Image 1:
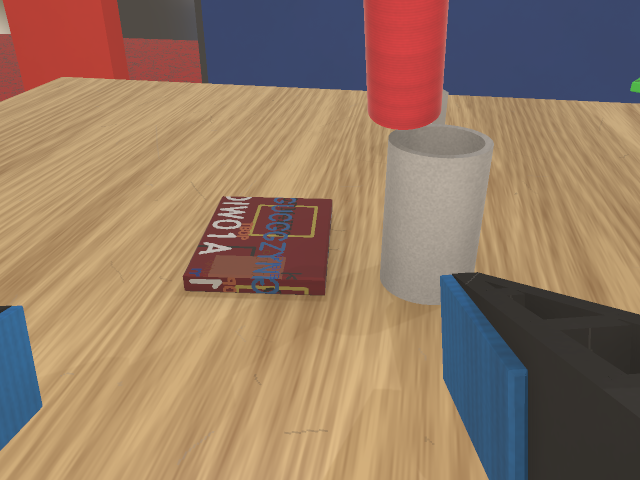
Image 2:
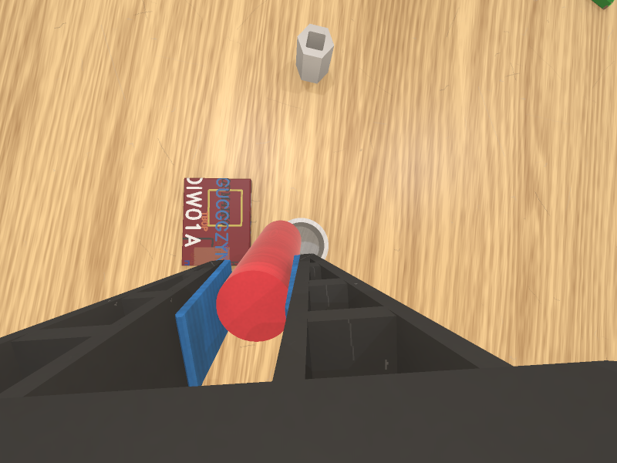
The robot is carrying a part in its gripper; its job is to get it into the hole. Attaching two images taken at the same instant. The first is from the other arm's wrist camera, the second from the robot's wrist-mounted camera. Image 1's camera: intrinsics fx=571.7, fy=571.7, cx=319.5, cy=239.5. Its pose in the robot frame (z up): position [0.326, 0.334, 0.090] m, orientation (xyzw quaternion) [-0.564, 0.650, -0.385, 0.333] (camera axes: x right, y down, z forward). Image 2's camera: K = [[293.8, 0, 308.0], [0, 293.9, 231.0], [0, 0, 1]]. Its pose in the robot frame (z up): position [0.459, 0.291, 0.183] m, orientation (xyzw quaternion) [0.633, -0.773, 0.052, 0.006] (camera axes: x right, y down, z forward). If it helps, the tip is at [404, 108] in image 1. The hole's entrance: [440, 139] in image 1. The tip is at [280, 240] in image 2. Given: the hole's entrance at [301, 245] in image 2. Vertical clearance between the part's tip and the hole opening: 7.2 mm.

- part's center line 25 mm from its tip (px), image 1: [405, 11]
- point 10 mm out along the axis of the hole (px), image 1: [444, 100]
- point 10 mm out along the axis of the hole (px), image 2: [302, 244]
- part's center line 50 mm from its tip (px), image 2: [264, 283]
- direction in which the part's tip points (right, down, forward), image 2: [0.01, -0.22, 0.98]
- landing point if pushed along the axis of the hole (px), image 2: [281, 241]
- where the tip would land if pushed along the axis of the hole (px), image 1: [402, 136]

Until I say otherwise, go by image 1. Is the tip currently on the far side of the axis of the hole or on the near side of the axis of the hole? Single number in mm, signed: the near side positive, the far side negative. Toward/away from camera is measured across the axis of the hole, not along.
-0.8

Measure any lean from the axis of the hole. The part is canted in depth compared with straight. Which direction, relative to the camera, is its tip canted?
Away from the camera

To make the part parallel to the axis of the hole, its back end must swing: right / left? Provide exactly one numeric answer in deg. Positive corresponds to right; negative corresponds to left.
2

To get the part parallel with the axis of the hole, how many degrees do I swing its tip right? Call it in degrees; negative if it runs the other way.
-2
